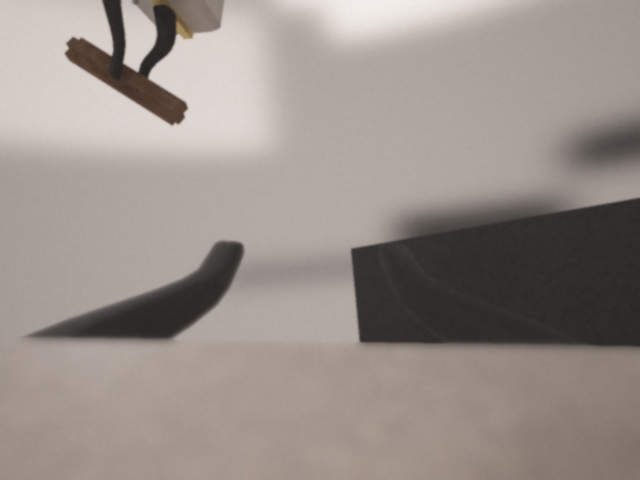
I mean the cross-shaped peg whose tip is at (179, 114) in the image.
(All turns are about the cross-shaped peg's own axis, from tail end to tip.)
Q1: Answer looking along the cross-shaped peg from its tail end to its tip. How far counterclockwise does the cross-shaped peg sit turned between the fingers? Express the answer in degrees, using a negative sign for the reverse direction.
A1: 16.3
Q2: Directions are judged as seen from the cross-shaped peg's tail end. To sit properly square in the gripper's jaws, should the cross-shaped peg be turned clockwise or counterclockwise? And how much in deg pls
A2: Clockwise, 16.3 degrees
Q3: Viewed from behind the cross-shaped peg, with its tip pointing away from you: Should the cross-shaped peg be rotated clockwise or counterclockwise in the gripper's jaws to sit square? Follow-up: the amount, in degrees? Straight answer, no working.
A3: Clockwise, 16.3 degrees
